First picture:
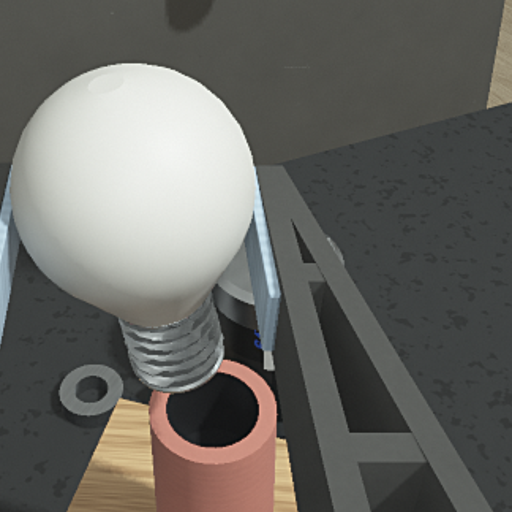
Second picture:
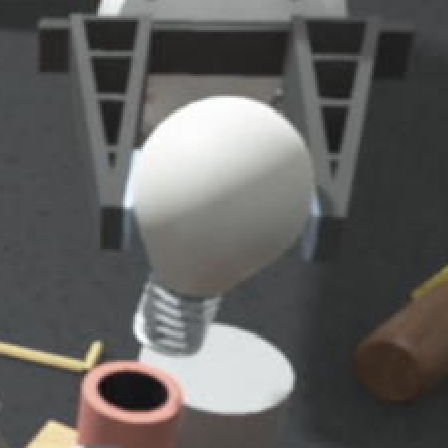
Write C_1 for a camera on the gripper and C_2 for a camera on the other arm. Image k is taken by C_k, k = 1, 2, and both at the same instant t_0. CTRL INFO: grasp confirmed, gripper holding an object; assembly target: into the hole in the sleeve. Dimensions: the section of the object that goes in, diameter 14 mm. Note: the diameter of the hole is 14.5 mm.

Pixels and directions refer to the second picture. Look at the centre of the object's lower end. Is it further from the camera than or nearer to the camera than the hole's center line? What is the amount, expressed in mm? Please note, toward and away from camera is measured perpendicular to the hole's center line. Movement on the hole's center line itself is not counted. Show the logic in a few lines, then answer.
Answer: The second picture: bottom at (166, 337), hole at (132, 390)
The first picture: bottom at (178, 356), hole at (212, 407)
Let g be the gap along the axis, d the offset away from the second picture's camera, and s the offset to the right in the second picture
s ≈ 4.8 mm
In the second picture it looks 11.2 mm out along the axis: 0.8 g + 0.6 d - 0.01 s = 11.2
In the first picture it looks 7.0 mm out along the axis: 0.64 g - 0.77 d - 0.01 s = 7.0
Solving: g = 12.9 mm, d = 1.6 mm
=> 1.6 mm further
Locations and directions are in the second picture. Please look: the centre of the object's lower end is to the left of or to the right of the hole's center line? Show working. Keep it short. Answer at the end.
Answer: Bottom at (166, 337), hole at (132, 390)
Gap along the axis ≈ 12.9 mm
Pushed straight in, it lands at (157, 389)
Its miss has a component of 24.2 px to the right
Scale that way ≈ 5.08 px/mm
Offset = 24.2 / 5.08 = 4.8 mm
=> right
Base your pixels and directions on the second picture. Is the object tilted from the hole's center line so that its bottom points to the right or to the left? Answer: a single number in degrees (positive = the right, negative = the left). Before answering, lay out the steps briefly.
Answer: Bottom at (166, 337)
30 mm back along its center line: (217, 199)
If it were straight, that would be at (191, 196)
The difference has a component of 25.7 px to the right
At about 5.84 px/mm, that's 25.7 / 5.84 = 4.4 mm
Its tail end leans asin(4.4 / 30) = 8° that way, so its bottom points to the left
=> -8
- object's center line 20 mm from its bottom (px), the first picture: (151, 255)
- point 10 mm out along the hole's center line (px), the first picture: (211, 362)
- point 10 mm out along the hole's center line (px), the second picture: (139, 349)
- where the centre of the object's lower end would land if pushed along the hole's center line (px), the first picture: (181, 416)
